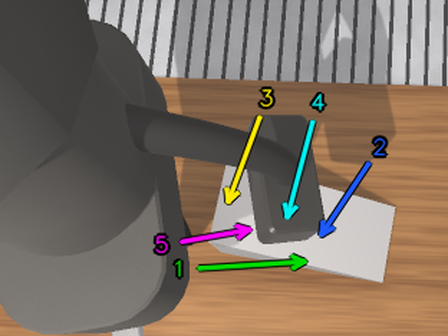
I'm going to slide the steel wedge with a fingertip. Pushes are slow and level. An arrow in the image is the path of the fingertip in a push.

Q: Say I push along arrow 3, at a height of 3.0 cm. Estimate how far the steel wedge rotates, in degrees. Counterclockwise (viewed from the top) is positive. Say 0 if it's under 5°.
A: 25
